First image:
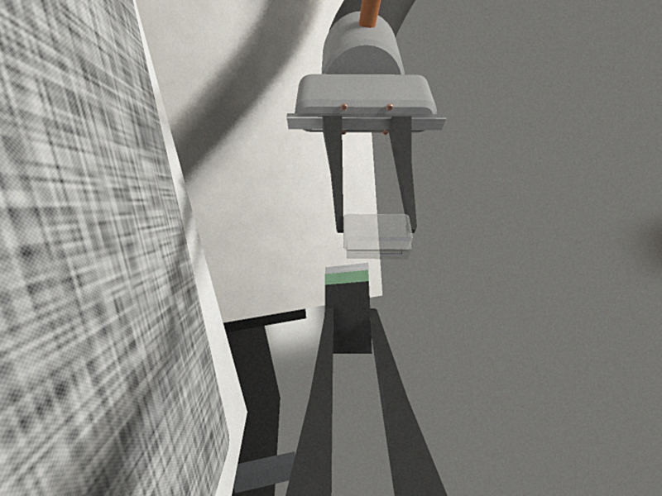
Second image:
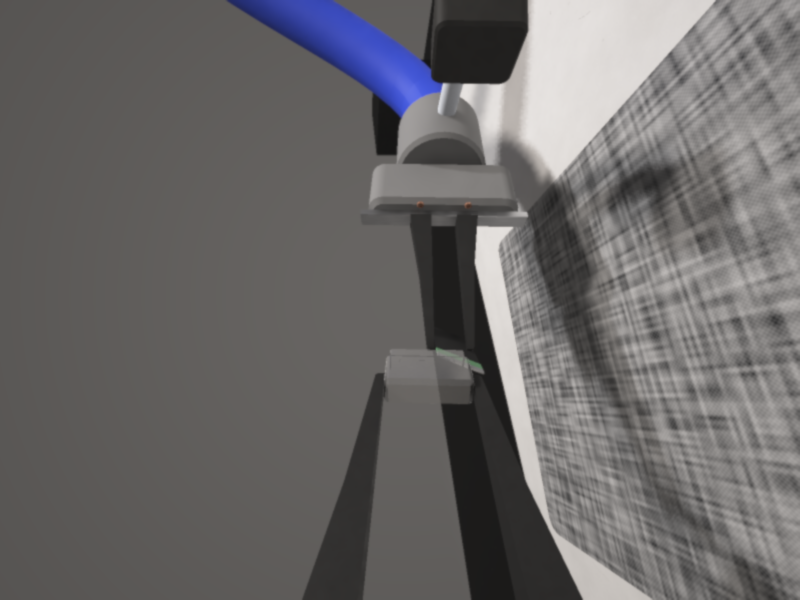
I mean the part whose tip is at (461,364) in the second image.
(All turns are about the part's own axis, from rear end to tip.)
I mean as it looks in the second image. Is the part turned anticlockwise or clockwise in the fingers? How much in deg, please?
clockwise, 21°

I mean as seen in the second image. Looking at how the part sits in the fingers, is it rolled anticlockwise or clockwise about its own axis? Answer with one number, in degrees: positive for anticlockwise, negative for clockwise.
-21

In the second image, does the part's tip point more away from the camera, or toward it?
toward

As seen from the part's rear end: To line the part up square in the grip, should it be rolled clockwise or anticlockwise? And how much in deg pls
clockwise, 21°
